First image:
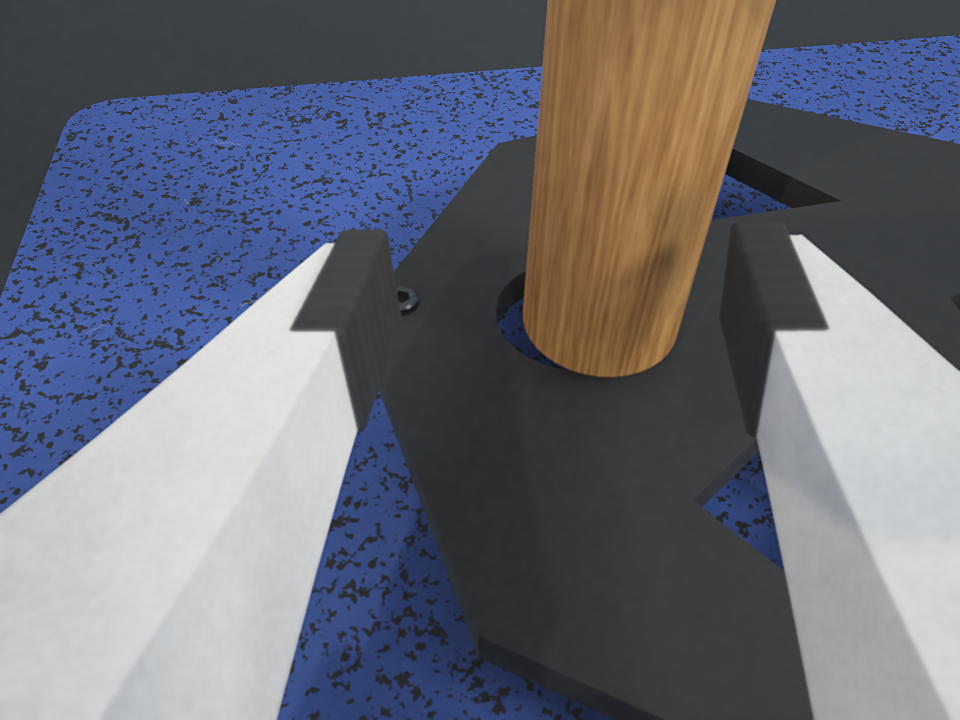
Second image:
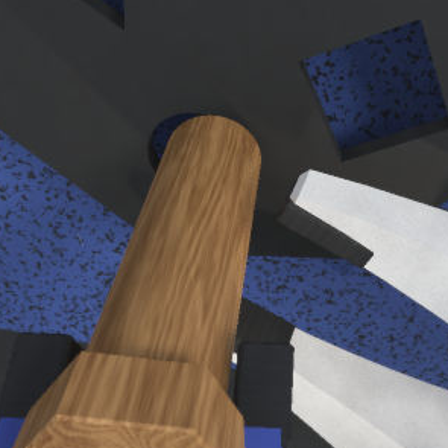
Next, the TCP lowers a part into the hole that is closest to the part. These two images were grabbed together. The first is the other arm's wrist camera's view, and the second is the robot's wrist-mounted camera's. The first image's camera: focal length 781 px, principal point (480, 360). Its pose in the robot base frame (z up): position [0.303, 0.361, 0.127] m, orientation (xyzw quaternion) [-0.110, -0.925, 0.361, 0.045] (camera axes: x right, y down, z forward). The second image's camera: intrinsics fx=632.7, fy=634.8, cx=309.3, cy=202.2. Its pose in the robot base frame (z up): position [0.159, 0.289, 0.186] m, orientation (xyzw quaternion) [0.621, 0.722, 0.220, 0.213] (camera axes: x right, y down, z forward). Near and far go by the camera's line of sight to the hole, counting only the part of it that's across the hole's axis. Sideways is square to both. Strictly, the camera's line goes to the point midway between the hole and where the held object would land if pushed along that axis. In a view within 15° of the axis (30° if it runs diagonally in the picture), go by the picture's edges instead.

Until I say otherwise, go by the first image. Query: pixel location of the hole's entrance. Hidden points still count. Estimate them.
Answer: (573, 312)

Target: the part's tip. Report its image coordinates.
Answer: (599, 318)

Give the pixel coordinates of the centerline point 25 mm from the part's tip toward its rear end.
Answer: (620, 203)

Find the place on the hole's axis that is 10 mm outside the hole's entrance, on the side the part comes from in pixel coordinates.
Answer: (578, 271)

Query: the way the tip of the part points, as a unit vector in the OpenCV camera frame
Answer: [-0.02, 0.66, 0.75]

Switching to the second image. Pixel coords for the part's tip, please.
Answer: (214, 157)

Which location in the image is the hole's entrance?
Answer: (195, 156)

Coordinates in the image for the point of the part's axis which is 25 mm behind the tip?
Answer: (200, 207)

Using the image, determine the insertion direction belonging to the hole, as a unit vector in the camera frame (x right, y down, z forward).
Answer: [0.03, -0.58, 0.81]

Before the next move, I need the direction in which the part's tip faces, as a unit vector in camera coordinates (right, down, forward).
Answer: [0.01, -0.58, 0.82]

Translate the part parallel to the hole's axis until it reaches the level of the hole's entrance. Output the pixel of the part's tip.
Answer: (215, 151)

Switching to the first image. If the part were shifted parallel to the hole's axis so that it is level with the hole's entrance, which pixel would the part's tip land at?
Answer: (597, 332)

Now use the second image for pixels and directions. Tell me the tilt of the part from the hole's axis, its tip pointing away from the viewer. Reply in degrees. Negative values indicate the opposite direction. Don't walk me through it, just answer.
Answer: 1

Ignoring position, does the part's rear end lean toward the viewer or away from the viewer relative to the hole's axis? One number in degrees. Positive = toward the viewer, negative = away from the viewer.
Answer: 1

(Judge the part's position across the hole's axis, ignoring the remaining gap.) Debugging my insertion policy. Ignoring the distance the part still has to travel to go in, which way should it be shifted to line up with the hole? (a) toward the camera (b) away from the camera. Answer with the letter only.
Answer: b

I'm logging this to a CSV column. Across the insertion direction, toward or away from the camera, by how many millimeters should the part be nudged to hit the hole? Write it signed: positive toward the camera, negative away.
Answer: -3.9

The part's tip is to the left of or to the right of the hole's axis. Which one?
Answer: Right

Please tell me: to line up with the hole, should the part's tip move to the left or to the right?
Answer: Left

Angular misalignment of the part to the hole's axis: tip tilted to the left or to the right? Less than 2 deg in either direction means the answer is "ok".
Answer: ok
